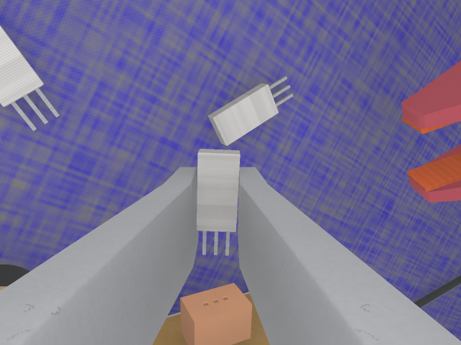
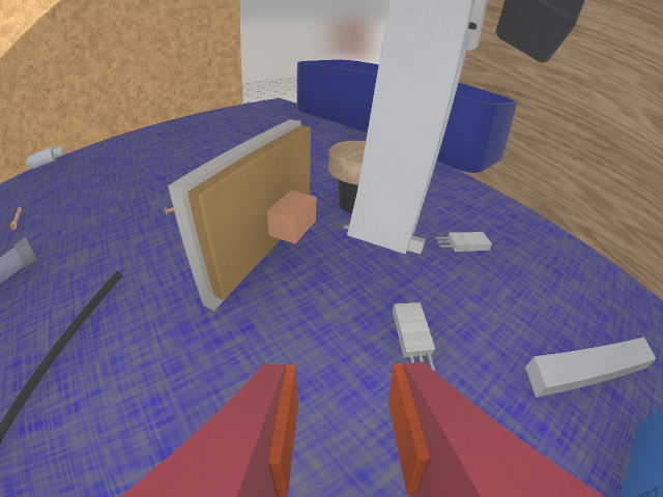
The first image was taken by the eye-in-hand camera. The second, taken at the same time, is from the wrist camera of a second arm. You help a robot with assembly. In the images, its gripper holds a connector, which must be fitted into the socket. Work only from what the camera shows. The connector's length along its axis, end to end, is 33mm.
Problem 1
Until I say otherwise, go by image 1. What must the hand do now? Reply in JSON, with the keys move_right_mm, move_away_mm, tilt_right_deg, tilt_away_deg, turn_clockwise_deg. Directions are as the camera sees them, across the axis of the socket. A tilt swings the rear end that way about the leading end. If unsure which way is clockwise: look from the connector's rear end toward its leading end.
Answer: {"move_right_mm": 0.2, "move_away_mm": 2.2, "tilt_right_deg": -1, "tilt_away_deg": 2, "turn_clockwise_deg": -27}
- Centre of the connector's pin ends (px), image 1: (215, 254)
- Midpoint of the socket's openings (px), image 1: (215, 300)
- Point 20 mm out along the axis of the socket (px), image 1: (216, 246)
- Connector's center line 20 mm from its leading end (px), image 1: (217, 193)
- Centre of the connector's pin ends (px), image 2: (346, 226)
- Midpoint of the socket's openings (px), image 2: (306, 219)
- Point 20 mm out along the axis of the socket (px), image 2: (348, 231)
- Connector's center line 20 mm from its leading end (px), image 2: (392, 238)
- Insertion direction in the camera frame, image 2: [-0.91, -0.28, 0.29]
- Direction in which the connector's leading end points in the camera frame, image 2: [-0.91, -0.26, 0.32]
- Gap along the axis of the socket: 18 mm
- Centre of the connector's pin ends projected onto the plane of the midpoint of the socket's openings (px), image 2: (307, 214)
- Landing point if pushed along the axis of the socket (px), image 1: (215, 305)
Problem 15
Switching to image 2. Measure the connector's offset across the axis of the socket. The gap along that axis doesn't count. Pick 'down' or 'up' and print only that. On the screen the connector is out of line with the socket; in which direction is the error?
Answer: up
